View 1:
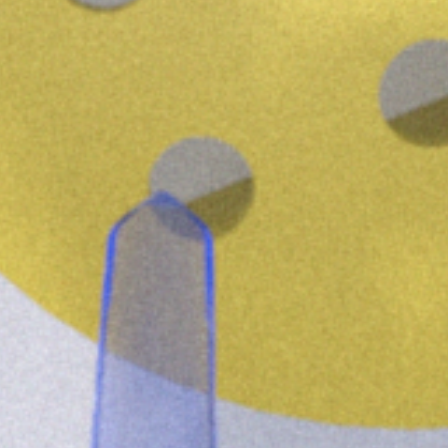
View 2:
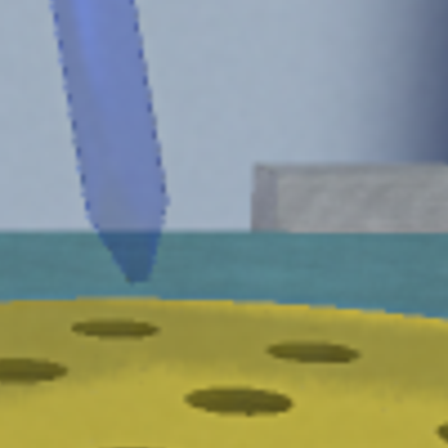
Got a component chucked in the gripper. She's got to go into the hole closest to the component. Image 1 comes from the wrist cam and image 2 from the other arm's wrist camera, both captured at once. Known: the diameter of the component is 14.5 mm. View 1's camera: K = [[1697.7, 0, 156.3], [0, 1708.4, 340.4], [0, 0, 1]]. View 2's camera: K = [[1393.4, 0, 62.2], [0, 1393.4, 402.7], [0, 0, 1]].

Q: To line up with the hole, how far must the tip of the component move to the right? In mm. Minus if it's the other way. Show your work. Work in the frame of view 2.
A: Leading end at (139, 282), hole at (115, 328)
Gap along the axis ≈ 7.7 mm
Pushed straight in, it lands at (138, 324)
Its miss has a component of 22.6 px to the right
Scale that way ≈ 5.65 px/mm
Offset = 22.6 / 5.65 = 4.0 mm
Answer: -4.0
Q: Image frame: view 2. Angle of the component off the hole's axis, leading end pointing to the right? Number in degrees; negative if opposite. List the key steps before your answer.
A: Leading end at (139, 282)
30 mm back along its center line: (111, 113)
If it were straight, that would be at (145, 109)
The difference has a component of 33.7 px to the left
At about 5.76 px/mm, that's 33.7 / 5.76 = 5.9 mm
Its back end leans asin(5.9 / 30) = 11° that way, so its leading end points to the right
Answer: +11
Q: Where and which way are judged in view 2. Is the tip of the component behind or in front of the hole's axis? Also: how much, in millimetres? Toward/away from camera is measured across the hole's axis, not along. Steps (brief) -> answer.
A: View 2: leading end at (139, 282), hole at (115, 328)
View 1: leading end at (161, 202), hole at (201, 189)
Let g be the gap along the axis, d the offset away from view 2's camera, and s the offset to the right in view 2
s ≈ 4.0 mm
In view 2 it looks 8.4 mm out along the axis: 0.98 g + 0.21 d = 8.4
In view 1 it looks -5.6 mm across the axis (right is positive): -0.68 d - 0.73 s = -5.6
Solving: g = 7.7 mm, d = 3.9 mm
Answer: 3.9 mm behind
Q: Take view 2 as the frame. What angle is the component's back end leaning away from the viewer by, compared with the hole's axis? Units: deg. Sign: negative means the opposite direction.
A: +12
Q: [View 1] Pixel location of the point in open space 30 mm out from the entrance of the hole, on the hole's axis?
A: (200, 242)
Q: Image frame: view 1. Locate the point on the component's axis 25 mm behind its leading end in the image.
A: (158, 298)
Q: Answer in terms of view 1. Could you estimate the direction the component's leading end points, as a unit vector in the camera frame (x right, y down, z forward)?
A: [0.02, -0.56, 0.83]
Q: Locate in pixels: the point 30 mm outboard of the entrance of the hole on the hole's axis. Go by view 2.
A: (120, 156)
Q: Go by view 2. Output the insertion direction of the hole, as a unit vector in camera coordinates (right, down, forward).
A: [-0.02, 0.97, 0.26]
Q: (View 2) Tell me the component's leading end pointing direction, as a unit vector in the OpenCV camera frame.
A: [0.17, 0.98, 0.05]
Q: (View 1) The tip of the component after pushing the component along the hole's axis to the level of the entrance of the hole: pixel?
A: (162, 189)
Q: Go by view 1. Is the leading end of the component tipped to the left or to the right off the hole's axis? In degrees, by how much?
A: 0°
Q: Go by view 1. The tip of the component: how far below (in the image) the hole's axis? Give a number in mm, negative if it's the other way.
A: +0.1
